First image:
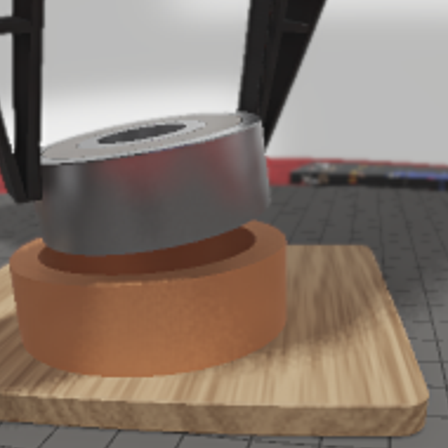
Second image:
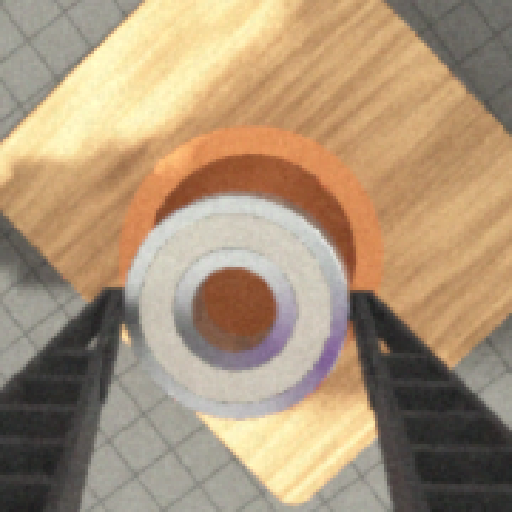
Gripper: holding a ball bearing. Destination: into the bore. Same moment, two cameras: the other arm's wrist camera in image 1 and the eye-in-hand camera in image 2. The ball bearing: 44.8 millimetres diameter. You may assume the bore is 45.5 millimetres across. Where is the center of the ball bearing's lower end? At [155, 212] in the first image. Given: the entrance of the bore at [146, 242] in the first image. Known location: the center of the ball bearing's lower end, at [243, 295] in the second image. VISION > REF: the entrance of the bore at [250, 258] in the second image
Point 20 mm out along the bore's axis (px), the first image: [138, 146]
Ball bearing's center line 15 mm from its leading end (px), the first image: [141, 136]
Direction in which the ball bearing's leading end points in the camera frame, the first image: [0.15, 0.89, 0.42]
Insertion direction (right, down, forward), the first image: [0.06, 0.94, 0.34]
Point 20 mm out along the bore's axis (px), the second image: [252, 270]
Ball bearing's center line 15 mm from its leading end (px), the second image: [234, 308]
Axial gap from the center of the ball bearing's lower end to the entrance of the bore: 7.6 mm
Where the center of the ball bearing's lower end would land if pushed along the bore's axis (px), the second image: [242, 290]
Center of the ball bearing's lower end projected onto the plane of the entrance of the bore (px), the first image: [158, 249]

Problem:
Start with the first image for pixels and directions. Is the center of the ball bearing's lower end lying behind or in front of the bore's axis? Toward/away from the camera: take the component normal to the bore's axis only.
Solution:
In front

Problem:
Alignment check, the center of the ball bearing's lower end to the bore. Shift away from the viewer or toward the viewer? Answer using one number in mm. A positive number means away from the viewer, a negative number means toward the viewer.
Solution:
6.9

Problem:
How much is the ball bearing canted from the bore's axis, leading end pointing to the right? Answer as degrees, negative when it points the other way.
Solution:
5

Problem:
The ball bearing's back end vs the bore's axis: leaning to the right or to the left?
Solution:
Left

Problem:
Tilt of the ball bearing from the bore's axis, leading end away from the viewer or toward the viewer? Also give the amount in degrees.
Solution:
Away, 5°

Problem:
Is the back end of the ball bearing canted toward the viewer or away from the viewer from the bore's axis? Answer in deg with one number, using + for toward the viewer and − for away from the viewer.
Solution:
5
